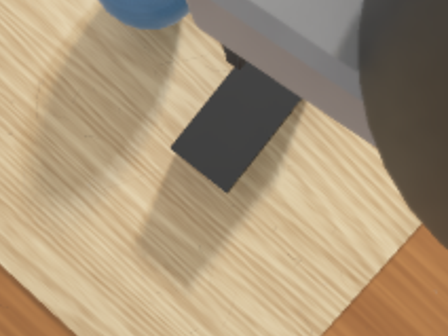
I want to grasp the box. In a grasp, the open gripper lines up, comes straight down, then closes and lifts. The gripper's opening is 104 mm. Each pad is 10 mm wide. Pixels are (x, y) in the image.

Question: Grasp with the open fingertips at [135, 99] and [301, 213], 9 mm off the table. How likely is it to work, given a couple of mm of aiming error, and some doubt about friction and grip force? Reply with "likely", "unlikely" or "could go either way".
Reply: likely
